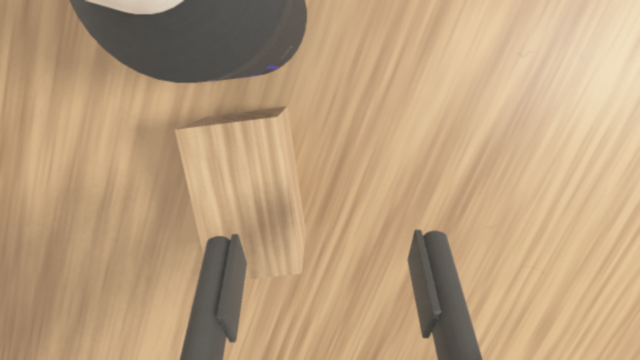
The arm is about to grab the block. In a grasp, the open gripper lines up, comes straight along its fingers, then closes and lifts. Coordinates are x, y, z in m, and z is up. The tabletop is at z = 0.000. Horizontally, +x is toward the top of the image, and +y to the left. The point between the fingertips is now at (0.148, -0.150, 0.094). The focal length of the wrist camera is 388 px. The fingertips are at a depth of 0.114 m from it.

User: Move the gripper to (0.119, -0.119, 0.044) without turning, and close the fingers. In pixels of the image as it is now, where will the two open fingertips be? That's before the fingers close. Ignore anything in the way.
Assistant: (198, 259) and (309, 256)

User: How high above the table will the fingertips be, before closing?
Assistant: 0.044 m

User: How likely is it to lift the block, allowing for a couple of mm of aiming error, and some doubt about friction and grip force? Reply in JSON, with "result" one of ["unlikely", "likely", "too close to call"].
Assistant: {"result": "likely"}

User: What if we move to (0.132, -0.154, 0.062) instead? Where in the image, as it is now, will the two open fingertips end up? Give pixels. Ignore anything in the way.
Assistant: (270, 251) and (398, 248)

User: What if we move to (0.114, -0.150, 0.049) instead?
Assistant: (268, 273) and (382, 271)
